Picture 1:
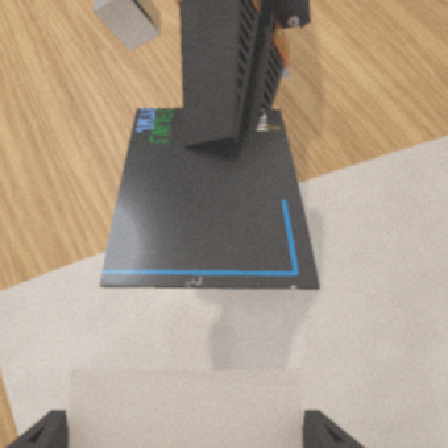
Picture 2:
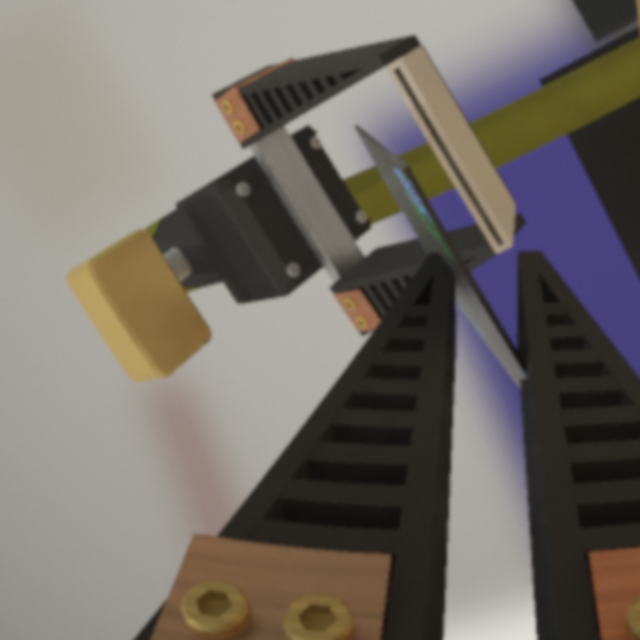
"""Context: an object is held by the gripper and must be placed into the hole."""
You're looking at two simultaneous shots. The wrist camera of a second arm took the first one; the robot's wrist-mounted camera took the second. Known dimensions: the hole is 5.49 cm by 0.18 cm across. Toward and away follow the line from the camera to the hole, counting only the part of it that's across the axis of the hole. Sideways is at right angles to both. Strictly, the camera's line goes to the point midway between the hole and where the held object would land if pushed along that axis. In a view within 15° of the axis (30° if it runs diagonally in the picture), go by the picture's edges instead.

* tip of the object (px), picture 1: (210, 288)
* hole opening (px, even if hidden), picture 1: (185, 371)
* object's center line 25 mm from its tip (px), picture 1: (209, 217)
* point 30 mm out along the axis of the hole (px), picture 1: (185, 262)
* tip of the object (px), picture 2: (410, 221)
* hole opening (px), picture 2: (449, 159)
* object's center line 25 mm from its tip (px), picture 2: (428, 244)
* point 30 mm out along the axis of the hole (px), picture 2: (434, 192)
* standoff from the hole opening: 18 mm
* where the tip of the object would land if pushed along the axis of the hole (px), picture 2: (422, 199)
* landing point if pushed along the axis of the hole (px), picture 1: (211, 363)
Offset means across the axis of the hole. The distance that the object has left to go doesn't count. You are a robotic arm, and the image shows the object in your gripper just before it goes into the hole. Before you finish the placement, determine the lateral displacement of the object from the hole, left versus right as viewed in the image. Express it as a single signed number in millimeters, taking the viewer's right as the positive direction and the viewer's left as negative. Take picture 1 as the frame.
+6 mm
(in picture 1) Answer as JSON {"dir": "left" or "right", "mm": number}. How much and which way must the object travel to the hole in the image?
{"dir": "left", "mm": 6}
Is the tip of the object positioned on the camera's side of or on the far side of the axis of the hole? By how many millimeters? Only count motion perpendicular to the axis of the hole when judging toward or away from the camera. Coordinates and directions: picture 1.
12 mm to the camera's side
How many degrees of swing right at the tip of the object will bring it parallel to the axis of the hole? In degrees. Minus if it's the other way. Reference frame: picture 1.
1
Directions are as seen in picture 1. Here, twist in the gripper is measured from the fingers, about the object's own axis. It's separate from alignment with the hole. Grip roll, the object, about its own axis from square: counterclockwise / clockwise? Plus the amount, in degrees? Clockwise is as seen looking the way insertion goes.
28 degrees counterclockwise
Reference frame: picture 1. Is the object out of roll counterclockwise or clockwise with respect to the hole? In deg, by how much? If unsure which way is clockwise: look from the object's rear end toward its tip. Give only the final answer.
2 degrees clockwise
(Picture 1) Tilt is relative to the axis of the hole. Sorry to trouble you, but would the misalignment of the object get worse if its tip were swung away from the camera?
No
